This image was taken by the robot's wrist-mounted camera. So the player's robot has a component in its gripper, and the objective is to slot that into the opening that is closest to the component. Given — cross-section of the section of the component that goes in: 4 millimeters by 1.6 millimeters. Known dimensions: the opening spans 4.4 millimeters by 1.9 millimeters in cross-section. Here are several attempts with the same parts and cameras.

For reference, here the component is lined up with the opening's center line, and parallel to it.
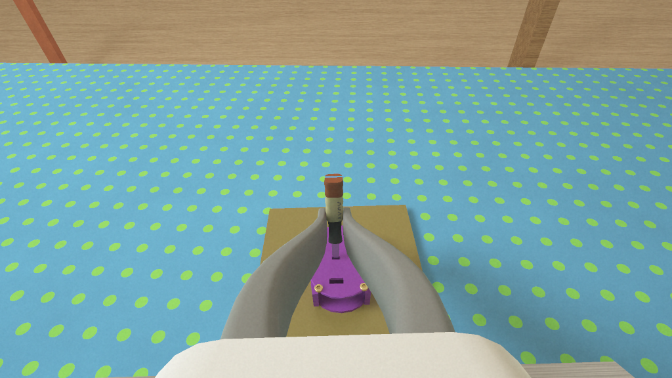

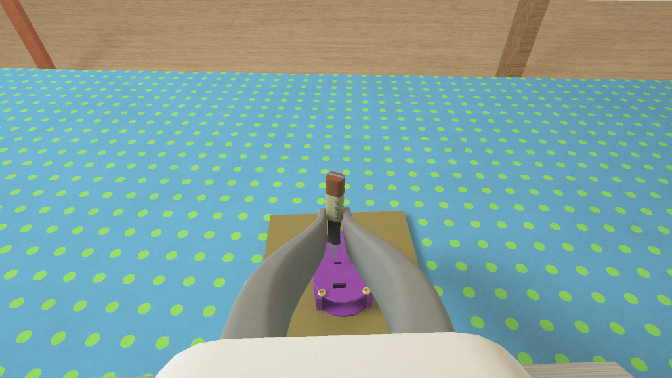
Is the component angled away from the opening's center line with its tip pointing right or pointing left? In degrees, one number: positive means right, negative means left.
-1

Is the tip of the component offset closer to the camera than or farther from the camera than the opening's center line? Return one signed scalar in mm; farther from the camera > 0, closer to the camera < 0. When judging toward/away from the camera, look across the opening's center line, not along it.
-2

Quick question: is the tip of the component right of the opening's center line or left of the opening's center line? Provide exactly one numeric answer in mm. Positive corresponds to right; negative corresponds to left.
-3
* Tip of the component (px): x=333, y=258

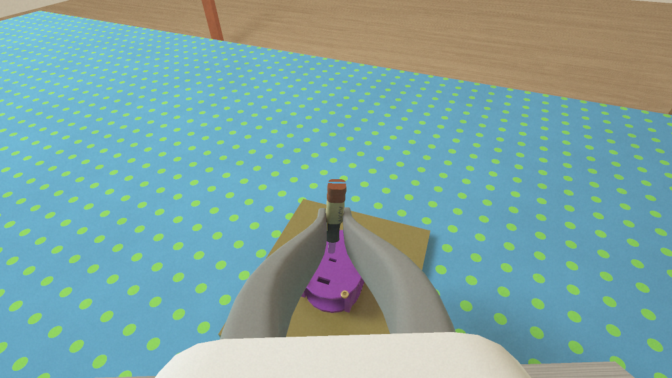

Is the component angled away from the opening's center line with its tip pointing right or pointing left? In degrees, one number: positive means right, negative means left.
-4

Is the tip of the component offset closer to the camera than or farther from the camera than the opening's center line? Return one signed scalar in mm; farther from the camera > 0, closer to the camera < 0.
-3

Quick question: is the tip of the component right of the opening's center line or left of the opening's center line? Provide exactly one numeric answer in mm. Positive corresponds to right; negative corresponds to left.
-1
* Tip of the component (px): x=331, y=253

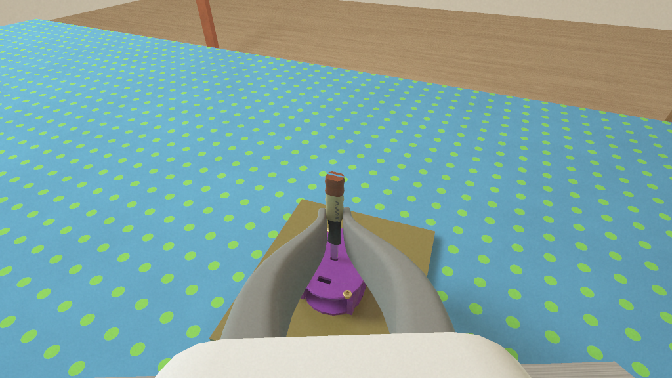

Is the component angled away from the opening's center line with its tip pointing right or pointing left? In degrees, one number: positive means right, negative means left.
-1

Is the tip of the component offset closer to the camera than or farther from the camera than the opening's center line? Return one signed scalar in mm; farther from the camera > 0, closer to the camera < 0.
0

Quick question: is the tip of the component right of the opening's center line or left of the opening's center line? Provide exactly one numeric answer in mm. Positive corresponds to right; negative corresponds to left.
0
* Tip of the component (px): x=334, y=258
